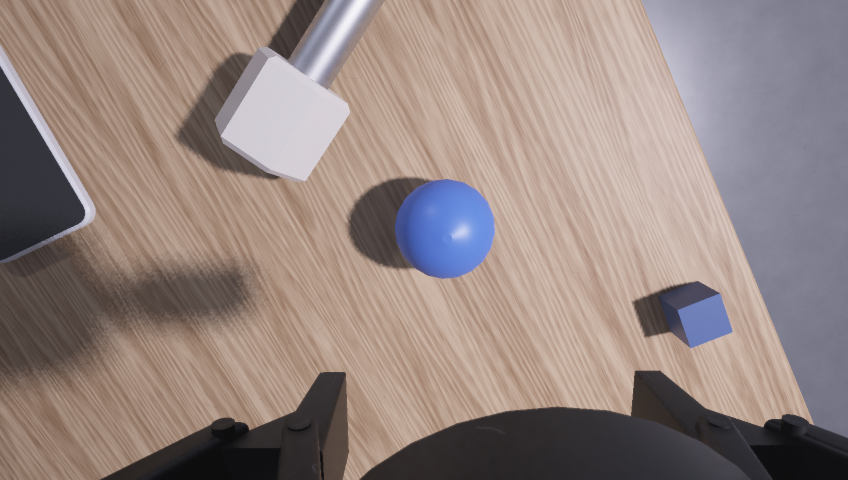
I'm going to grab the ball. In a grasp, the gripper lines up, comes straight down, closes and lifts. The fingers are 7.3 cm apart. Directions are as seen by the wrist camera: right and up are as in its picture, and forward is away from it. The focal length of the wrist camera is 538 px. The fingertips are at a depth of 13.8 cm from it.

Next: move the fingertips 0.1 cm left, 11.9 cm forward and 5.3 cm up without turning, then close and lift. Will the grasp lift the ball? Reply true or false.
false
